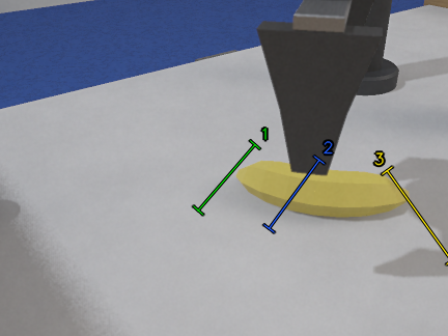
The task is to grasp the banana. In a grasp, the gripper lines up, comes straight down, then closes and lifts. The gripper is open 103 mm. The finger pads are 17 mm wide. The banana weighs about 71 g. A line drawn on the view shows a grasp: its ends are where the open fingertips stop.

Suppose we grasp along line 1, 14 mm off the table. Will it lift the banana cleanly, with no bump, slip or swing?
No
